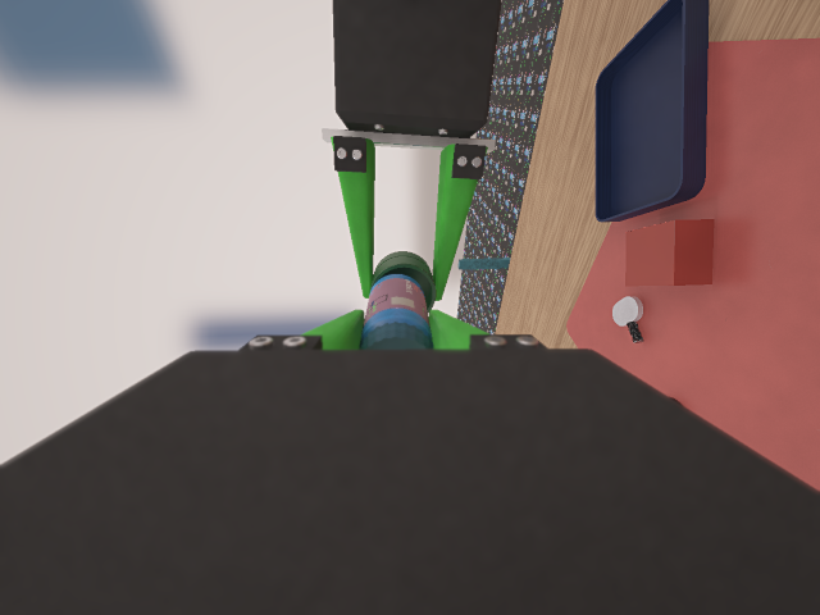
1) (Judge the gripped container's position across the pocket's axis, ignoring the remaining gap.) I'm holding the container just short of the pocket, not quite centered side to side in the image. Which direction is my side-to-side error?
Leftward.

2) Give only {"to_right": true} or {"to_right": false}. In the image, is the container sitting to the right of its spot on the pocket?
{"to_right": false}

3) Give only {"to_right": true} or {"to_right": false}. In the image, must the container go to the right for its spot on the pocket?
{"to_right": true}
